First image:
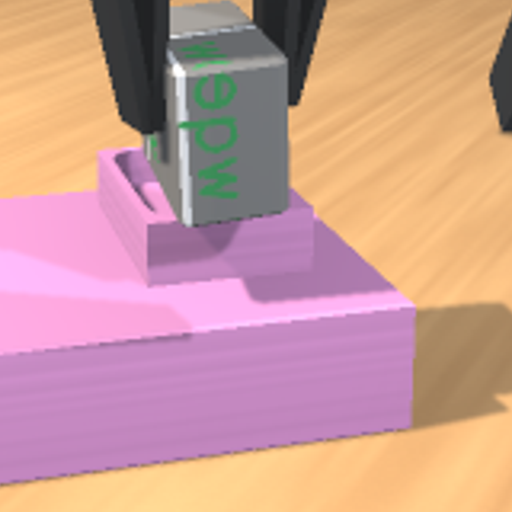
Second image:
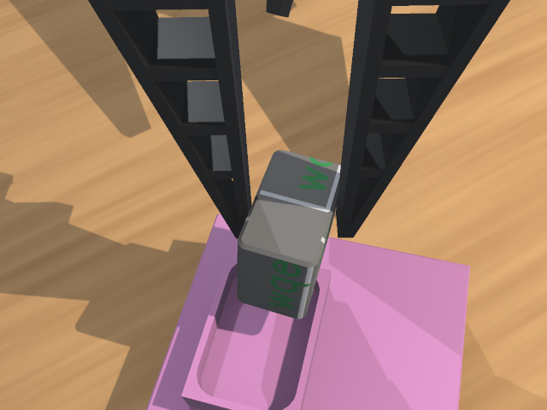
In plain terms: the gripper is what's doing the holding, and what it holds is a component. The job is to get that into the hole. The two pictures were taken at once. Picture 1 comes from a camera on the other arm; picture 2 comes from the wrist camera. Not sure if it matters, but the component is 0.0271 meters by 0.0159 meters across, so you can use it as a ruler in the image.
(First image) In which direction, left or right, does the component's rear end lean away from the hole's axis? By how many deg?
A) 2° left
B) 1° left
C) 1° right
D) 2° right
A

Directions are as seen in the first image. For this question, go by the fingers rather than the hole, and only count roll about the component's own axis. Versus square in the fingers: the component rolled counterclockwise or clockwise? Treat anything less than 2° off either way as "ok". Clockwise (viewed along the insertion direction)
clockwise

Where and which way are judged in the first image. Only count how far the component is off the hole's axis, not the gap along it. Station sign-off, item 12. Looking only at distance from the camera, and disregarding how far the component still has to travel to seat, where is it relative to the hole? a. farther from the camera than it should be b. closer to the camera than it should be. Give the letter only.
b

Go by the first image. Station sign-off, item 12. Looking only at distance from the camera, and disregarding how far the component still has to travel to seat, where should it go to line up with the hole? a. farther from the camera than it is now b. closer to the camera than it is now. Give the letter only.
a

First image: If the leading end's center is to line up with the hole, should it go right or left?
left

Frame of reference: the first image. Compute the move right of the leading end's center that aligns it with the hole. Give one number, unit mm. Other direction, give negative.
-2.3

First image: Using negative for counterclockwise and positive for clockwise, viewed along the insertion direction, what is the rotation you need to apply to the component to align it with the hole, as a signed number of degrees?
-2°

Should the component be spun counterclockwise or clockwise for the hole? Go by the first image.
Counterclockwise

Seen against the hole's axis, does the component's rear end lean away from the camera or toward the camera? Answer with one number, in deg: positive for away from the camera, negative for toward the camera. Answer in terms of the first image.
-8

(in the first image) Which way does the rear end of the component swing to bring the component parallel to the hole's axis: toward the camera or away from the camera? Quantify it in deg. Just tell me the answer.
8° away
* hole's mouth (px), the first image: [196, 176]
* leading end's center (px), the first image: [211, 180]
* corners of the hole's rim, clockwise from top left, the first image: [107, 152], [231, 141], [299, 205], [154, 219]
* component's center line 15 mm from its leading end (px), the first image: [208, 85]
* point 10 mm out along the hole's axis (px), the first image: [196, 116]
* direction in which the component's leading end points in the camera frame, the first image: [0.07, 0.93, 0.36]
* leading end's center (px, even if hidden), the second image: [285, 262]
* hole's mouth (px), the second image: [260, 329]
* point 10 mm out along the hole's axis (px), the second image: [257, 314]
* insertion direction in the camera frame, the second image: [0.04, 0.53, 0.85]
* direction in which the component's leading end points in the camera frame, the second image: [-0.06, 0.61, 0.79]
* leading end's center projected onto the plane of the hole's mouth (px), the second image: [286, 270]
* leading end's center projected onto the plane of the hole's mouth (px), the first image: [212, 210]
